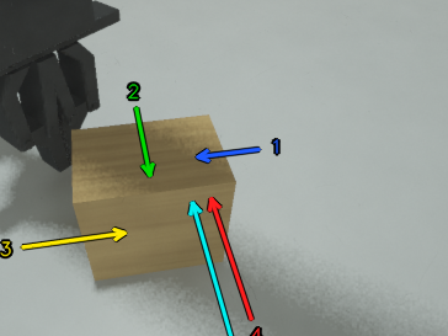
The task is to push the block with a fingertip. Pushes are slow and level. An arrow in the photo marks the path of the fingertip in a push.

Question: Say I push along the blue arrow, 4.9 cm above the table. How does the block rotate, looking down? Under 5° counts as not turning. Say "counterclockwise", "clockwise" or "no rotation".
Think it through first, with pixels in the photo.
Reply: The push goes from [258, 149] to [198, 157].
In the photo, it goes mostly left.
The center of mass is at [150, 199]. Projected to the push's height, it's at [148, 163].
The push's line passes through the center of mass.
Pushing left, through the center of mass, slides it with almost no turn.
Answer: no rotation
